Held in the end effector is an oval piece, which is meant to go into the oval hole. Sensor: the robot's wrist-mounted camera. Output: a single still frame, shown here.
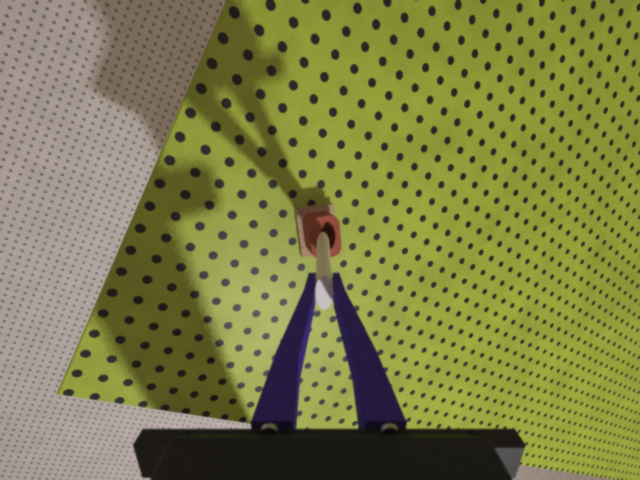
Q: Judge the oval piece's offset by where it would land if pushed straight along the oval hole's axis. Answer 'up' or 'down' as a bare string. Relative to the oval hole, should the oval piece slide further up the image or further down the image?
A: up

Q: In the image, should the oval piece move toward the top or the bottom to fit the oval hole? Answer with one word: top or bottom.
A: top

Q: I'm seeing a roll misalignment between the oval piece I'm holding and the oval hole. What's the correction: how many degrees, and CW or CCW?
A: 6° CCW

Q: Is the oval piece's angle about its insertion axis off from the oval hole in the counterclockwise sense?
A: No.

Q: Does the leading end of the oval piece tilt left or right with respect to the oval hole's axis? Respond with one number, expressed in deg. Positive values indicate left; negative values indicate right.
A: -17

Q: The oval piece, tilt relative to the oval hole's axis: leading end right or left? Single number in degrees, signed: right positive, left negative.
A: 17

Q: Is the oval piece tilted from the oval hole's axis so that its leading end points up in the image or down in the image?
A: up

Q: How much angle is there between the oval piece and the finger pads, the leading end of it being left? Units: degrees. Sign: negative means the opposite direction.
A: 0

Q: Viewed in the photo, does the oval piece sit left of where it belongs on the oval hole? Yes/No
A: Yes
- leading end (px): (322, 244)
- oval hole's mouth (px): (327, 235)
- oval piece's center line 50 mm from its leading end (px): (323, 266)
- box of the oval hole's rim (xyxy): [320, 221, 335, 249]
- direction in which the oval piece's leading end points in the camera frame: [0.00, -0.32, 0.95]
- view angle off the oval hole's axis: 24°
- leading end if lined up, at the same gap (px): (329, 236)
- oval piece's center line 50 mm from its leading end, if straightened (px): (343, 262)
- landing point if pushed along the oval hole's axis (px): (321, 243)
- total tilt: 18°
